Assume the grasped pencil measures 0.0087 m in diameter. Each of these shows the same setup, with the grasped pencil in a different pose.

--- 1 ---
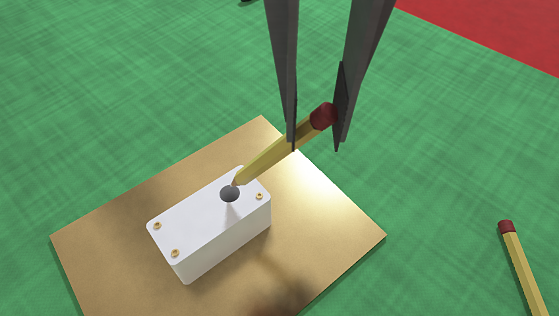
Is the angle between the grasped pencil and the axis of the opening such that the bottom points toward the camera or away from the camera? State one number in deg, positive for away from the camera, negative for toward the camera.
19
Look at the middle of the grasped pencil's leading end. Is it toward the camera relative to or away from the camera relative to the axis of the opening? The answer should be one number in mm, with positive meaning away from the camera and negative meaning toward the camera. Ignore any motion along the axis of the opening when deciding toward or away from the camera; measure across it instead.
0.7

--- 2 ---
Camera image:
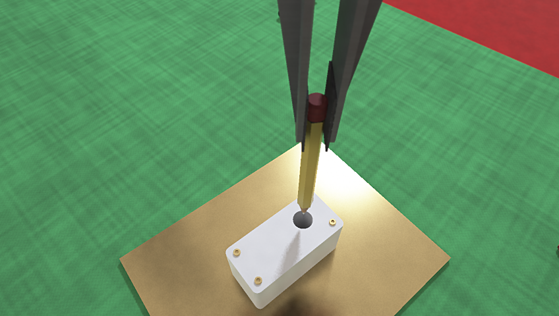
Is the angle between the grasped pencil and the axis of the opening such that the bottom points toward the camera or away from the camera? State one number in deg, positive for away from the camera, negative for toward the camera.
0
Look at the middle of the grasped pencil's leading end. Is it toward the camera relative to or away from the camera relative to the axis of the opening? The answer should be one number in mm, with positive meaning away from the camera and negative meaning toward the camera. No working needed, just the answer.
0.0

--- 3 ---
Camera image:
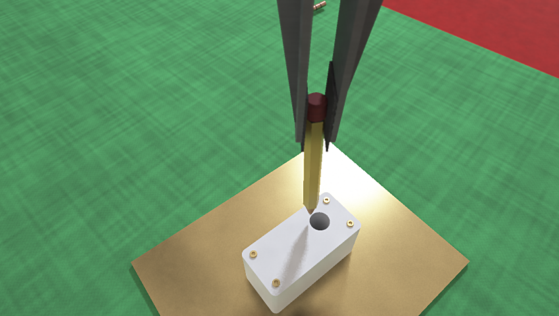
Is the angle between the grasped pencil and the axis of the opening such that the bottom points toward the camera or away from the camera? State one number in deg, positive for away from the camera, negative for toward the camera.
2
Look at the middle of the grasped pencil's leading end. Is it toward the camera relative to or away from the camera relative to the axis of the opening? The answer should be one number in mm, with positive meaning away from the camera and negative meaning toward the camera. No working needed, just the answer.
0.4

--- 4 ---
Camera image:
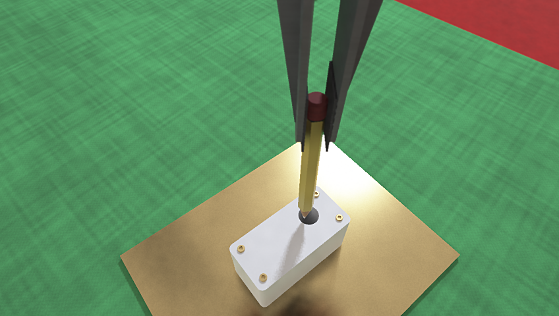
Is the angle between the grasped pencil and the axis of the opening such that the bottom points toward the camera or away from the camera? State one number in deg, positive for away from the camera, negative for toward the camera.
-2
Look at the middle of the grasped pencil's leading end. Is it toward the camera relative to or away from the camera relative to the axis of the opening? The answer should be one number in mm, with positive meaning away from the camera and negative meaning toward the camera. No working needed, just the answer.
-2.5

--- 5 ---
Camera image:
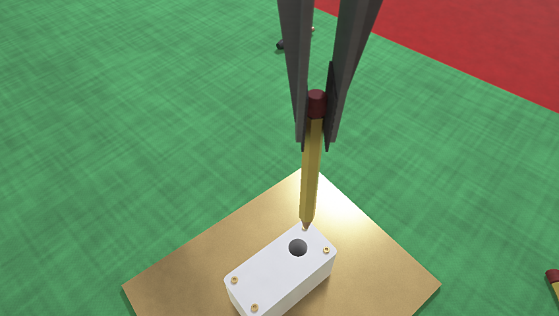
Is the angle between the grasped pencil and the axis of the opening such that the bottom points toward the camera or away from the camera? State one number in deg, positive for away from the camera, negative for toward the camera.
-6
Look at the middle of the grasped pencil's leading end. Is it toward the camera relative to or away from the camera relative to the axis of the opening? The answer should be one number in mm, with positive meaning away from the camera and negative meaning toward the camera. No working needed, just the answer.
-2.3

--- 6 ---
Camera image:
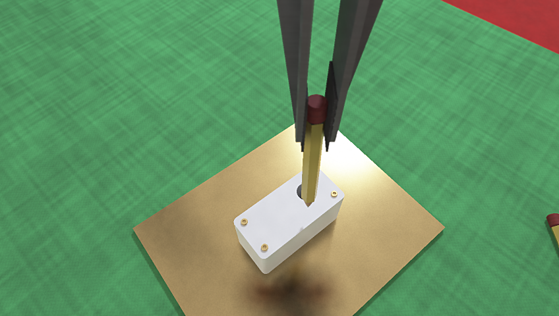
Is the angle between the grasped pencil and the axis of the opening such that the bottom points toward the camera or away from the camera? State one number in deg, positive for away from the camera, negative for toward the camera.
0
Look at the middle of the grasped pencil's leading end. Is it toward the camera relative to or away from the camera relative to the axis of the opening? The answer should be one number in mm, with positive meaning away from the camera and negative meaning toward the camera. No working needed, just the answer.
-14.5
